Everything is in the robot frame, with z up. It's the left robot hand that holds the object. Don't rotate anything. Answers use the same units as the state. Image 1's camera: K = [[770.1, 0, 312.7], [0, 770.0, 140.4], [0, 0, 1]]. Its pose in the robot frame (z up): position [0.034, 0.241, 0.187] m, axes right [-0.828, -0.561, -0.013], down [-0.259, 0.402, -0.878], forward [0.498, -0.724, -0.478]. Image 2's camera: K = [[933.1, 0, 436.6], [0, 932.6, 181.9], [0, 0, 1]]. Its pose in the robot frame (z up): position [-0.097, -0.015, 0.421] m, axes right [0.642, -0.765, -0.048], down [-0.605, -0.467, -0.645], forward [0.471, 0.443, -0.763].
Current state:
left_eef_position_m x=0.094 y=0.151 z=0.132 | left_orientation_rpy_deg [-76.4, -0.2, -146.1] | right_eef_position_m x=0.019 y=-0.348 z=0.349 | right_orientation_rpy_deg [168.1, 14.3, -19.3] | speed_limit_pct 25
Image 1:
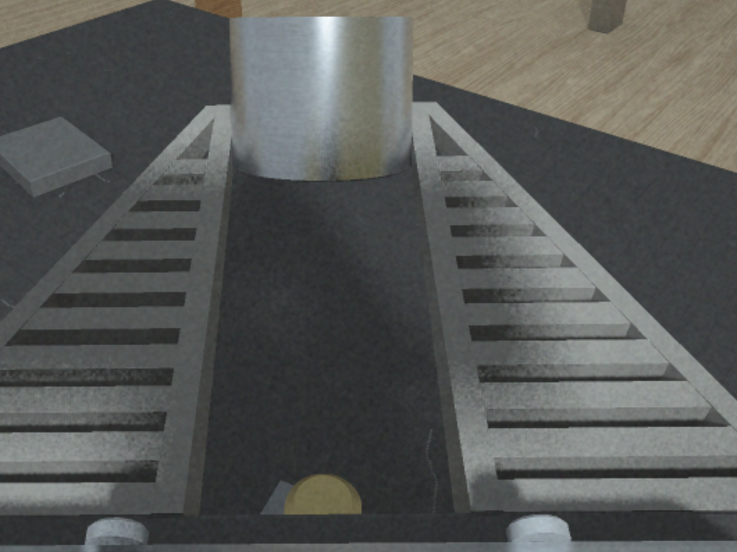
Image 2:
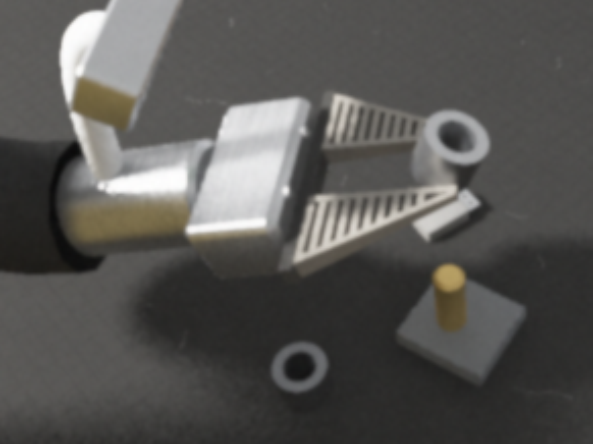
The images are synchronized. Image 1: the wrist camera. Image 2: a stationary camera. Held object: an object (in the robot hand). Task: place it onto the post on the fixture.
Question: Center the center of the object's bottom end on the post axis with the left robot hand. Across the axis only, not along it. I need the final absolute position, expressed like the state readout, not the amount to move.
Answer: x=0.094 y=0.151 z=0.132
